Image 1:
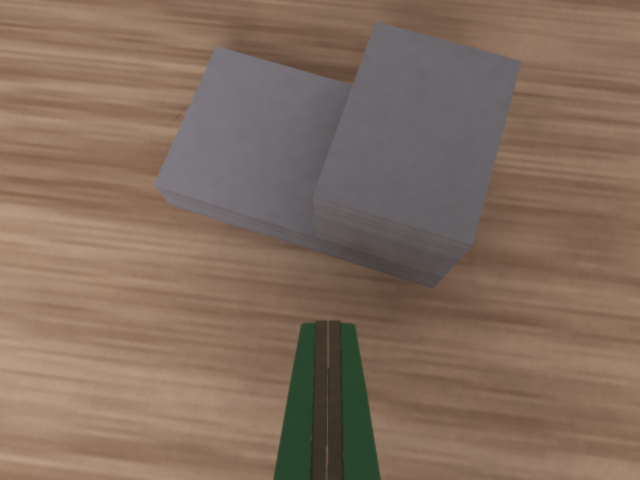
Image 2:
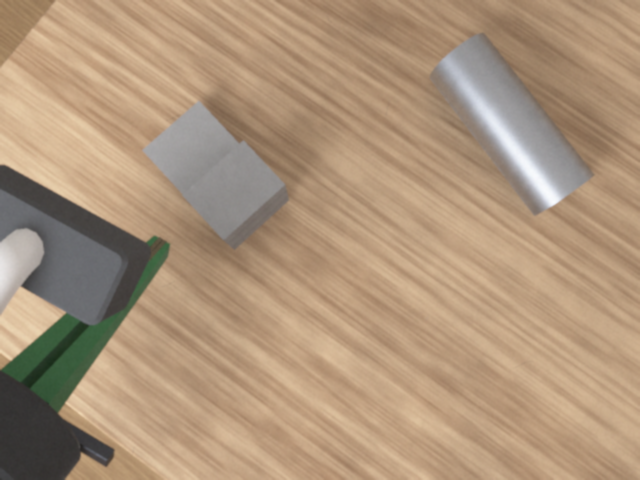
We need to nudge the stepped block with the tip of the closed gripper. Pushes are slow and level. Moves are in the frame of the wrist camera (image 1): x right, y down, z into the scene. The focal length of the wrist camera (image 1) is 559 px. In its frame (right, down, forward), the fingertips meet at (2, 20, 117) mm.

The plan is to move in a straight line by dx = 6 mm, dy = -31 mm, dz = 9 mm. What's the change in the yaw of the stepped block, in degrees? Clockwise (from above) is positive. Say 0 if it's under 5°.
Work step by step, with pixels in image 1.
The push goes from (327, 337) to (352, 192).
In image 1, it goes mostly up.
The center of mass is at (359, 160). Projected to the push's height, it's at (364, 122).
The push's line passes through the center of mass.
Pushing up, through the center of mass, slides it with almost no turn.
Answer: 0

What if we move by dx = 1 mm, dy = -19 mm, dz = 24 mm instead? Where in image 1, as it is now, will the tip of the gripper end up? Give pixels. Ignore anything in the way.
(329, 243)

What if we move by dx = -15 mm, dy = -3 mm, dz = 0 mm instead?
(258, 320)

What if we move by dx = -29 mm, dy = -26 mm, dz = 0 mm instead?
(187, 215)
